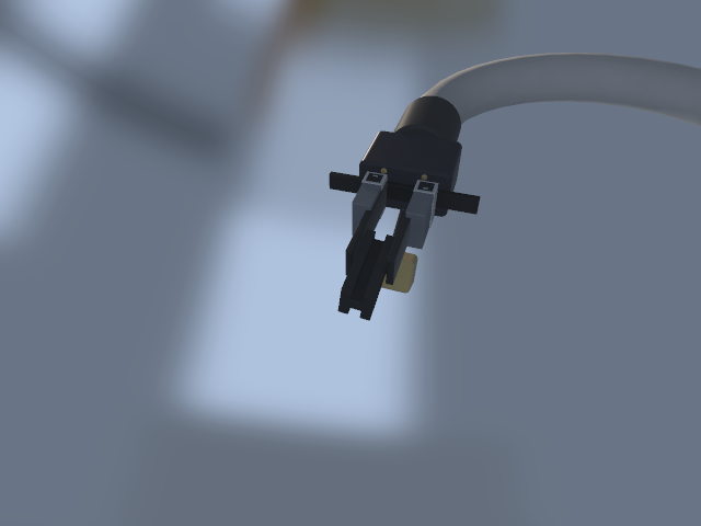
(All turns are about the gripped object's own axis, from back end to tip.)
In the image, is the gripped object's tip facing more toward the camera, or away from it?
toward
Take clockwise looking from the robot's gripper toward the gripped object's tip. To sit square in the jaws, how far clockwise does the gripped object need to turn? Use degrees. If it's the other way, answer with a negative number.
+7
